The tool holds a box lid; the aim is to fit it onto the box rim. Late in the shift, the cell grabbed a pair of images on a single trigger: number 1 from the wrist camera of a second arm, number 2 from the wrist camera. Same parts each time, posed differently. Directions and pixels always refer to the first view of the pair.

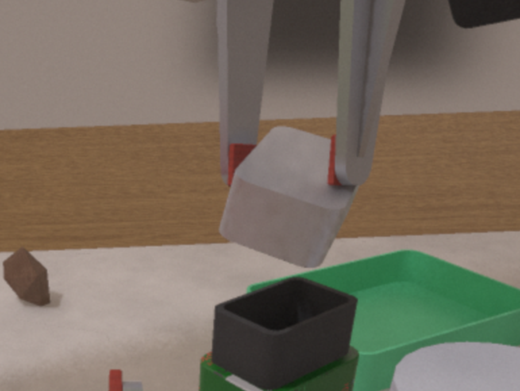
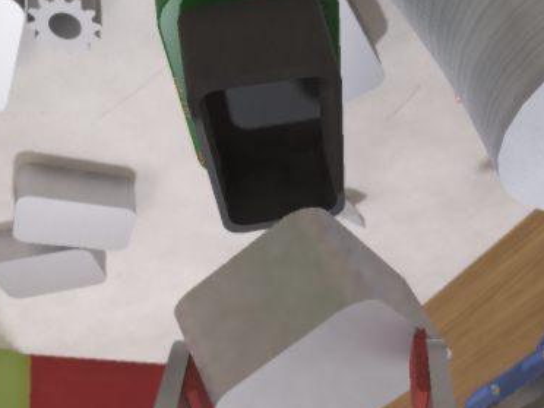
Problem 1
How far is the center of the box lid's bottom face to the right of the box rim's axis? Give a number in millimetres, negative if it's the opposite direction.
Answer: -3.5

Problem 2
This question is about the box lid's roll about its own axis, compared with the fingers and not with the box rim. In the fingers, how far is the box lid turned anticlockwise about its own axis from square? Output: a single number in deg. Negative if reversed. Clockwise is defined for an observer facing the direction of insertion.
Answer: 27

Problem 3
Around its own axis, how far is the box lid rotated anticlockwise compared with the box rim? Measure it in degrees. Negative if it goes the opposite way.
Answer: 27
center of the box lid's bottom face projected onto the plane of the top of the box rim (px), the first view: [276, 307]

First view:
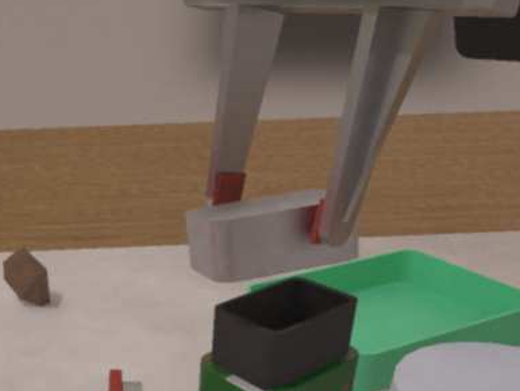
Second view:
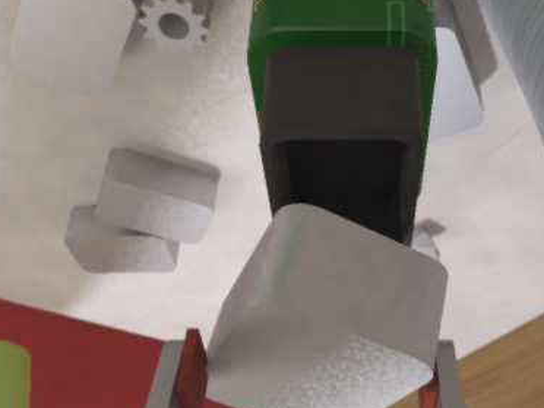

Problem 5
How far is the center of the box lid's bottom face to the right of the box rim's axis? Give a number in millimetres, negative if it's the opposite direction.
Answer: -6.8

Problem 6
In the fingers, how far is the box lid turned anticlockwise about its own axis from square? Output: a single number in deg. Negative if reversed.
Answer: -24

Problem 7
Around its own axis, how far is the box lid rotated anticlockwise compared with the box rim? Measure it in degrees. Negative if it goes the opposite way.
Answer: -24
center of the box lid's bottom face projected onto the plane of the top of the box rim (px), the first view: [267, 304]

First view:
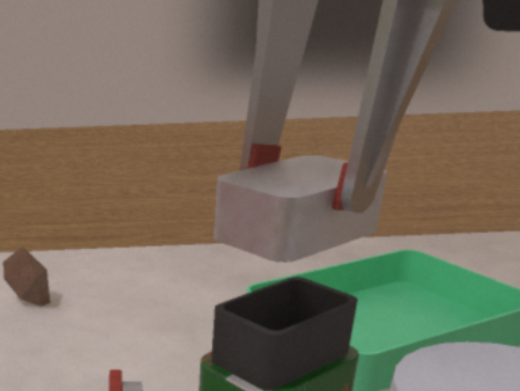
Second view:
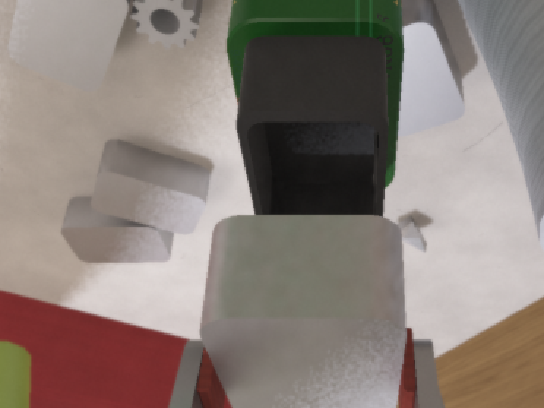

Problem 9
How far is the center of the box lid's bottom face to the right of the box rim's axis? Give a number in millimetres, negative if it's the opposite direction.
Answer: 0.0

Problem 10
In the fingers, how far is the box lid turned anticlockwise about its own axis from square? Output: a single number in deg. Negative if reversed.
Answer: 0

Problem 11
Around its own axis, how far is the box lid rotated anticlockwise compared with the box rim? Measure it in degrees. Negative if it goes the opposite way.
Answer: 0
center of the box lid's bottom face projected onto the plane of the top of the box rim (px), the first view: [286, 303]

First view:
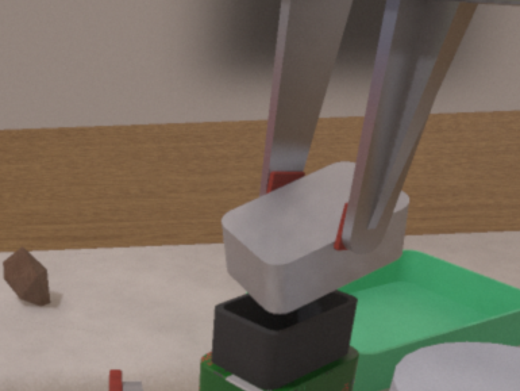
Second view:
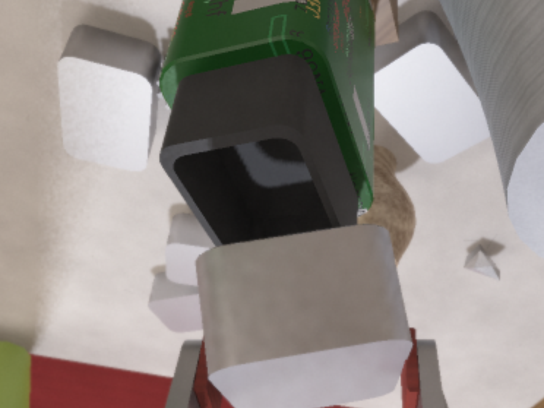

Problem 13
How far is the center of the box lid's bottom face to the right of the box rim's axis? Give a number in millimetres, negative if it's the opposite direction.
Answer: 6.6

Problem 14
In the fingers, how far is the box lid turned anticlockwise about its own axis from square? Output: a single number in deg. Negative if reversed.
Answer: -1

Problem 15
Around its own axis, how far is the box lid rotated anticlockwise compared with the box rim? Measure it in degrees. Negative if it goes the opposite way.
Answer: -15
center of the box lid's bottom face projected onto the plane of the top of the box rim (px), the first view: [304, 311]

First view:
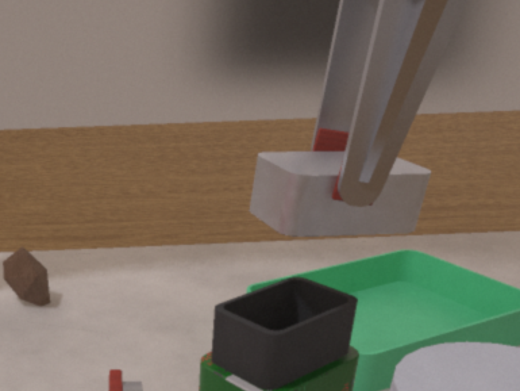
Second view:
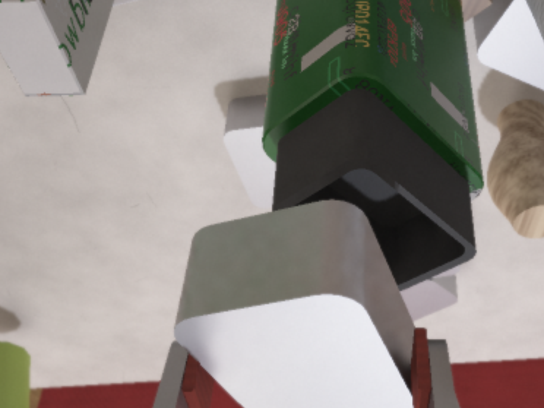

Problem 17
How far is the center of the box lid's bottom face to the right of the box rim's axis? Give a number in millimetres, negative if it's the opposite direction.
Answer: 11.0

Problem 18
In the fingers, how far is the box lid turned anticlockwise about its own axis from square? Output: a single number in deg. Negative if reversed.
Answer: 18

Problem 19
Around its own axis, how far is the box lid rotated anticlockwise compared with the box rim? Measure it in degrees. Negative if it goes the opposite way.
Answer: -24
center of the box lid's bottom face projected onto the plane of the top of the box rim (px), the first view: [319, 288]

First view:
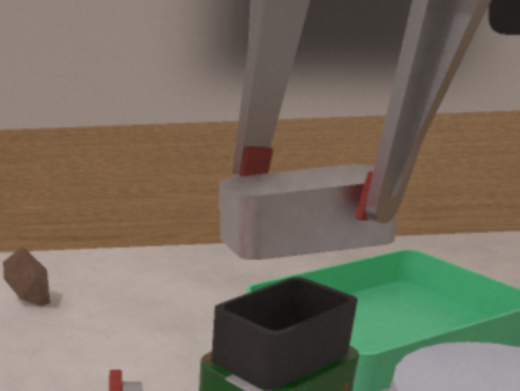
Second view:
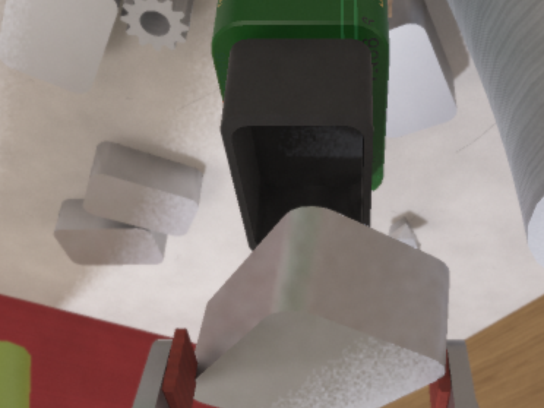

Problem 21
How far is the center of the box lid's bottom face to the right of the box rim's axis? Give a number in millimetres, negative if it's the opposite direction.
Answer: 3.0

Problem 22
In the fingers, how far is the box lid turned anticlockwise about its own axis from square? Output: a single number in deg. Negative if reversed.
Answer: -31

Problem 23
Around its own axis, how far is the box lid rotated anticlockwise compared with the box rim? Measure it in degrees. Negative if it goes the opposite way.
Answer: -31
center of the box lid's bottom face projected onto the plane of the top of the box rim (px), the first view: [294, 306]
